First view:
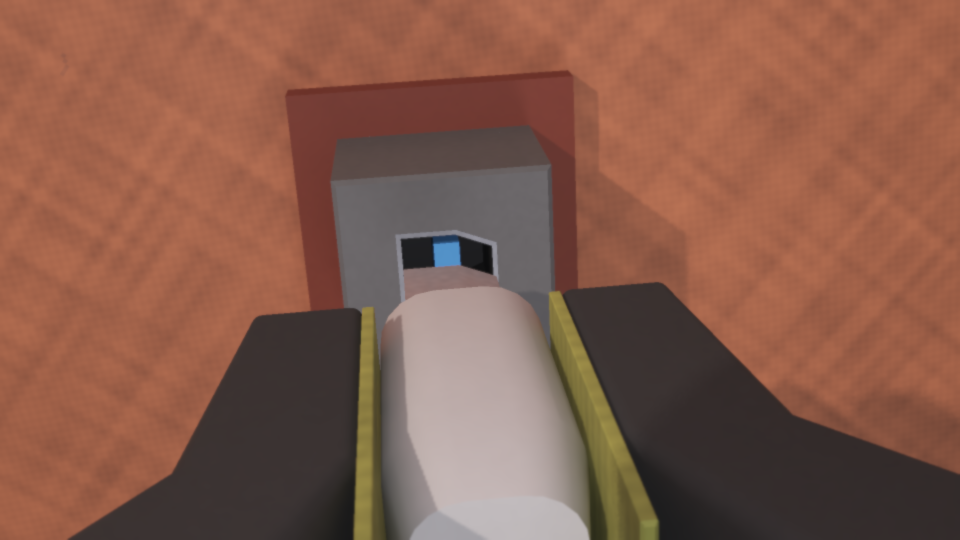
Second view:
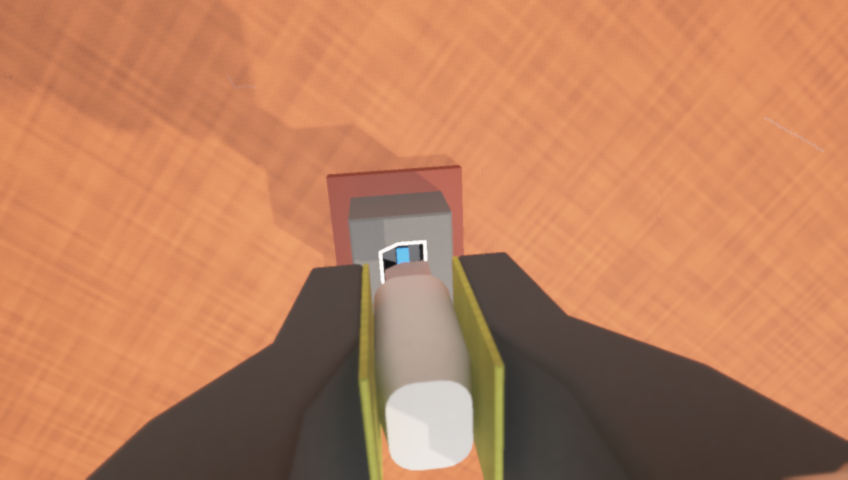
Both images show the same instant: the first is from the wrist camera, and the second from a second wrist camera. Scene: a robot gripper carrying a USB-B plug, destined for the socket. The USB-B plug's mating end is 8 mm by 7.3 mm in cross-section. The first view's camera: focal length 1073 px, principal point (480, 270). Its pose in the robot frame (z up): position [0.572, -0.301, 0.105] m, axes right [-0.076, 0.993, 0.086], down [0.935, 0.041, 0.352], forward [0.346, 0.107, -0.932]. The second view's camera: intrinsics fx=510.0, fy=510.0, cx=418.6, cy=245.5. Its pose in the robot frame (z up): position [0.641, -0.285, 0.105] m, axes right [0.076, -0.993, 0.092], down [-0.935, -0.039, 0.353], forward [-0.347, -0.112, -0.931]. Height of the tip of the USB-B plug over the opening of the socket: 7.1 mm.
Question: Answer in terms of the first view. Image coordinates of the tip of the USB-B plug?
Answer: (452, 311)
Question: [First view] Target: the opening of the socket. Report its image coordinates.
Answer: (449, 281)
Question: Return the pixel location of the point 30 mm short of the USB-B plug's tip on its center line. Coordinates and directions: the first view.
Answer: (488, 526)
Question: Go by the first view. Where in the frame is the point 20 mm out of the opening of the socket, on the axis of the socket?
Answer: (466, 385)
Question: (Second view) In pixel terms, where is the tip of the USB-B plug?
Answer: (407, 282)
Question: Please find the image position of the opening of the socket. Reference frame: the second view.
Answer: (403, 266)
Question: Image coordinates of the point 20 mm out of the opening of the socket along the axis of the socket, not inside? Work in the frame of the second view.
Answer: (412, 318)
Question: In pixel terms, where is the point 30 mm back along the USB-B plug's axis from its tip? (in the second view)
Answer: (424, 391)
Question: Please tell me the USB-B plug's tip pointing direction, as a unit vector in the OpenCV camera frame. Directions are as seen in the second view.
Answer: [-0.09, -0.35, 0.93]
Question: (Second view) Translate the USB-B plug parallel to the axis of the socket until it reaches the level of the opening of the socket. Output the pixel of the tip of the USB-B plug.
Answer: (404, 266)
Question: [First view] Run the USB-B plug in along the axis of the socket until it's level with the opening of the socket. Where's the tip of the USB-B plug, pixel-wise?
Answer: (447, 279)
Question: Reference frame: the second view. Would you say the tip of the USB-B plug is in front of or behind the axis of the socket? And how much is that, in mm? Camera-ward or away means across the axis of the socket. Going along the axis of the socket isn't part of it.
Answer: behind, 0.2 mm
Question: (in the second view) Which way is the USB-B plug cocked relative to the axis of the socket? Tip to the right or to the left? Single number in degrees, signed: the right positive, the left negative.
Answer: 0
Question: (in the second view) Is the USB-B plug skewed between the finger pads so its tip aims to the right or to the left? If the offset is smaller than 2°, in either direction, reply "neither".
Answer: neither
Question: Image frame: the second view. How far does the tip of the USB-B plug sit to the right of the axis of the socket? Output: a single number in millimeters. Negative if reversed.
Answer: +0.1
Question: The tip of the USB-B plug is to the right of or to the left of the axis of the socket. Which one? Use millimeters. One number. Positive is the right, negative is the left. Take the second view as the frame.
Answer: +0.1
